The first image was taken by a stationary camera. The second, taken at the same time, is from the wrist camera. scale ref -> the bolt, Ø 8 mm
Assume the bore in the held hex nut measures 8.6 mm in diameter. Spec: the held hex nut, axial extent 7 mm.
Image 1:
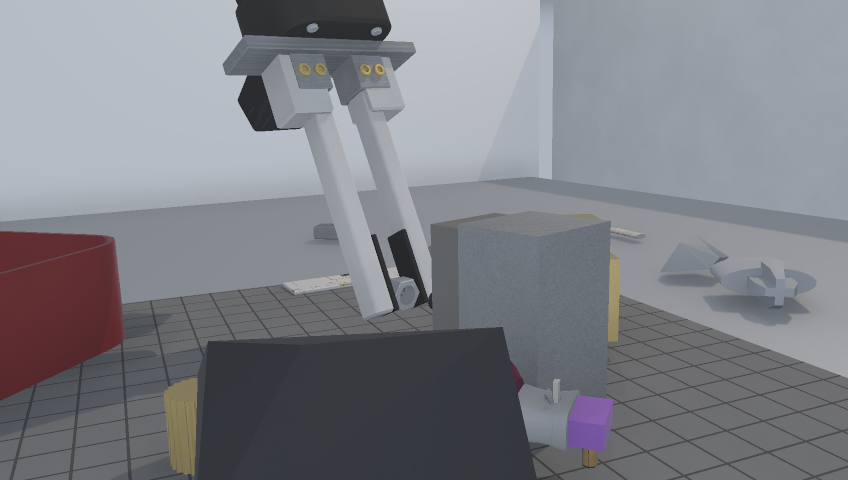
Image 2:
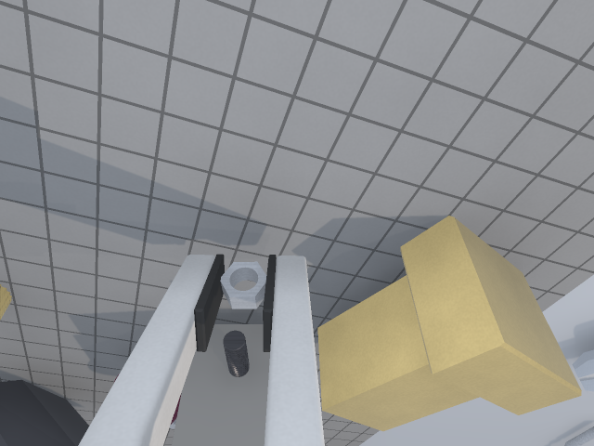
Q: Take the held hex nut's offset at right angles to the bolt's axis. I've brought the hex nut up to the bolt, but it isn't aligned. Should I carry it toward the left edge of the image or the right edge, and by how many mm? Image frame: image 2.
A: The left edge, 6 mm
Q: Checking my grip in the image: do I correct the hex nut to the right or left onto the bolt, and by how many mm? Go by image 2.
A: Left, 6 mm
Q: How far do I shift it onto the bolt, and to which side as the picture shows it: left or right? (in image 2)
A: 6 mm to the left
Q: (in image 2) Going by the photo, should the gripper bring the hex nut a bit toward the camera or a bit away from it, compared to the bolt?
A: A bit toward the camera, 2 mm.
